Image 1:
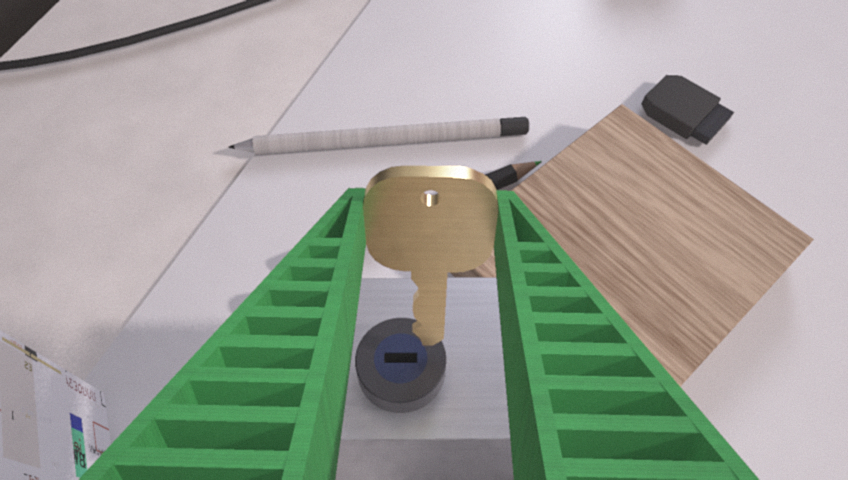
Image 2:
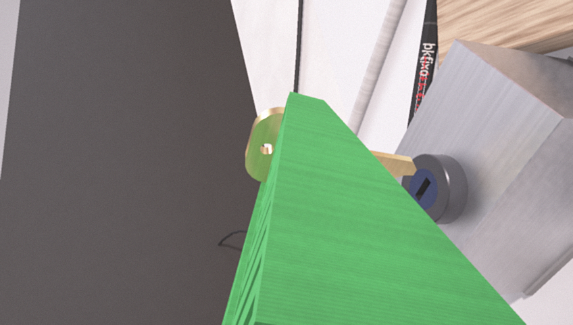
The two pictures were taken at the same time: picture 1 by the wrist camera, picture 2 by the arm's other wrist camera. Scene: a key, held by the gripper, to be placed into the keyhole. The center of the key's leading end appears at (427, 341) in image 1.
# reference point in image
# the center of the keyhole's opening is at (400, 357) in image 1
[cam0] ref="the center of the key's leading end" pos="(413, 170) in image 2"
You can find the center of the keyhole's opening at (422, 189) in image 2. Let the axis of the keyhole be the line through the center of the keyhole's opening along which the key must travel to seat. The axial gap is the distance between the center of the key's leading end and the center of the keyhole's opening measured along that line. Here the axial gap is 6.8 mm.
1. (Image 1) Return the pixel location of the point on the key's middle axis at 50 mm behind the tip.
(430, 194)

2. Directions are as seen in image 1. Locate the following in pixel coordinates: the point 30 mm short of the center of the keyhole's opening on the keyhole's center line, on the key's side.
(396, 304)

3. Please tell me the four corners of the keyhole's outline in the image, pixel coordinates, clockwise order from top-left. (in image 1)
(384, 352), (417, 352), (417, 362), (383, 363)

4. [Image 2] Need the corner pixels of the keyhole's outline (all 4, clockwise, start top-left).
(426, 176), (431, 182), (419, 201), (415, 195)

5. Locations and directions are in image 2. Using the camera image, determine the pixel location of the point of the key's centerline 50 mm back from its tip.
(267, 145)

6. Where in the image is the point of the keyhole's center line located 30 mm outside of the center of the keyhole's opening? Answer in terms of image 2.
(347, 188)

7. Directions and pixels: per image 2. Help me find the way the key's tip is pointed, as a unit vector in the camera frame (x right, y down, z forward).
[0.96, 0.15, 0.23]

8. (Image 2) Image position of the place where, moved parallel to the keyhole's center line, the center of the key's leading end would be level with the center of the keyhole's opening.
(430, 170)

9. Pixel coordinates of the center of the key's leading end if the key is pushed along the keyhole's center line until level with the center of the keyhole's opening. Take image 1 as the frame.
(427, 352)

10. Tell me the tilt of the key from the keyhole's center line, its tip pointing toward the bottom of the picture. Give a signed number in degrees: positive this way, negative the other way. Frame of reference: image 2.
7

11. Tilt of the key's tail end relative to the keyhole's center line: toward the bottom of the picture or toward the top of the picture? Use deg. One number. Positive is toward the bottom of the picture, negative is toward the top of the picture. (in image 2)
-7

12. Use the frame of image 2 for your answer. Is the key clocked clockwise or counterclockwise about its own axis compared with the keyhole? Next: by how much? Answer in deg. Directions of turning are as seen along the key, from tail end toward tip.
clockwise, 2 deg

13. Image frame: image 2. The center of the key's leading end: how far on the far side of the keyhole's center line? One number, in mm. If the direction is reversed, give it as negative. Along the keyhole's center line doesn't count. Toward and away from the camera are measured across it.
-3.6

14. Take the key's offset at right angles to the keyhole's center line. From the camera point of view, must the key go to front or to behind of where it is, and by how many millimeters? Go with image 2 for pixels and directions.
To behind, 3.6 mm

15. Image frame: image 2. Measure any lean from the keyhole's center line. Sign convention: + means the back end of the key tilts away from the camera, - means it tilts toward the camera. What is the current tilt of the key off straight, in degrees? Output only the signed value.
+8

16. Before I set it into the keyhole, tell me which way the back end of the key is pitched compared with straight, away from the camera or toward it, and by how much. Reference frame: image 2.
Away from the camera by 8°

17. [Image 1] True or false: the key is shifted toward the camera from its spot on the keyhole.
False
